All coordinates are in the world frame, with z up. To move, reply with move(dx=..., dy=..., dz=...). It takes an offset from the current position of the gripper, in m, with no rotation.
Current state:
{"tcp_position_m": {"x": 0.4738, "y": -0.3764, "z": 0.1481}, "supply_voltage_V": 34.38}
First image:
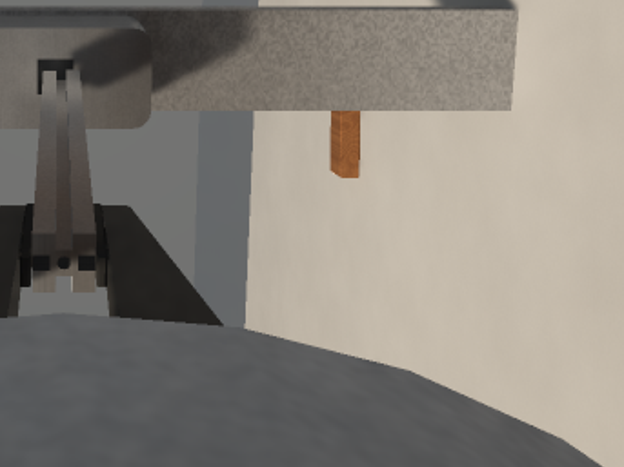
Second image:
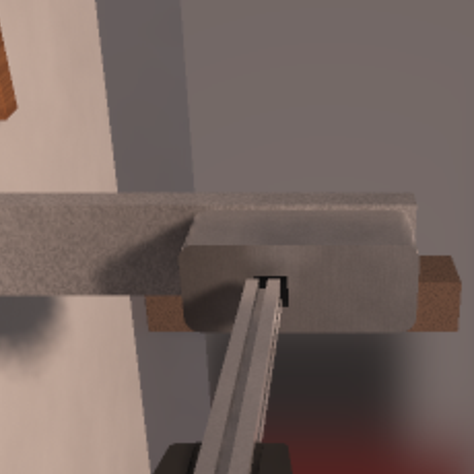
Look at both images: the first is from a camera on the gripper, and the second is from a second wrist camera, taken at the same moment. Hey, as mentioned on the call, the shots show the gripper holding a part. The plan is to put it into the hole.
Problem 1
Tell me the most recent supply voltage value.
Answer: 34.38 V
